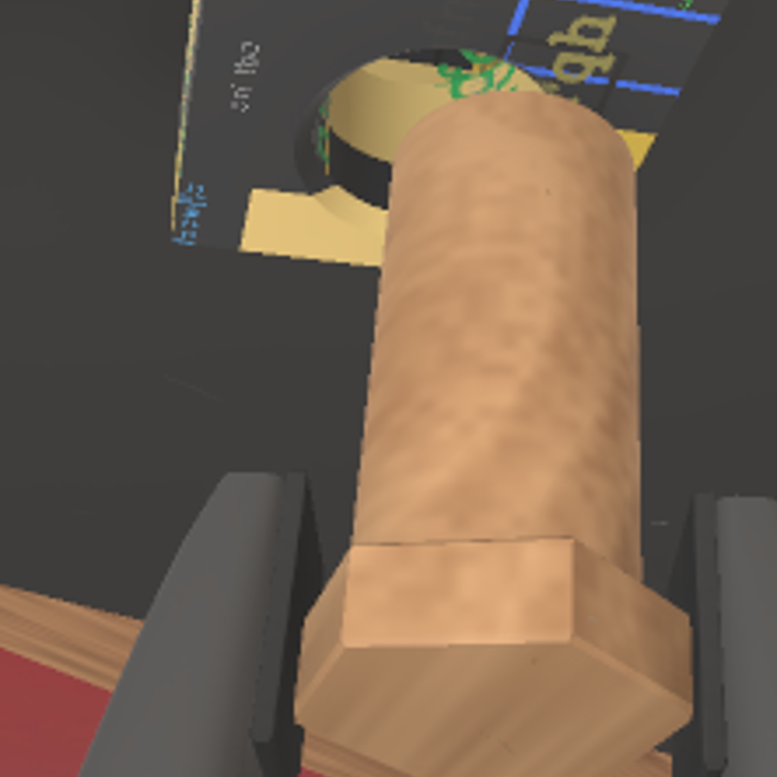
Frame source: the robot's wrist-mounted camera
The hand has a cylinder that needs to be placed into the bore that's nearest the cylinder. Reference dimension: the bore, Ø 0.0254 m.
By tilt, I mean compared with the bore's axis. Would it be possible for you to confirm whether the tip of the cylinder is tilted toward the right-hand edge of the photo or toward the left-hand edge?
It is tilted toward the right-hand edge.
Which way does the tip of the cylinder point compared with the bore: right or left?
Right
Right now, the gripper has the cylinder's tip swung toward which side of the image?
Right
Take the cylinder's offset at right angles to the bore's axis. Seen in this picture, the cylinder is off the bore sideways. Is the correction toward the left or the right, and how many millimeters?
Toward the left, 7.8 mm
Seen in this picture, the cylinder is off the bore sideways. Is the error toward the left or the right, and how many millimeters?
Toward the right, 7.8 mm
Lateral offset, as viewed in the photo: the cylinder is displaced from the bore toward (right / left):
Right
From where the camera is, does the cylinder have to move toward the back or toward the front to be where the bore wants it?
front
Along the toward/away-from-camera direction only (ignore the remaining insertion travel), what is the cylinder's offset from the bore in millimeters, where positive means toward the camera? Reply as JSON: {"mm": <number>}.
{"mm": -1.3}
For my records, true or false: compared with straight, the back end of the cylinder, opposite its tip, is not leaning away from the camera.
True
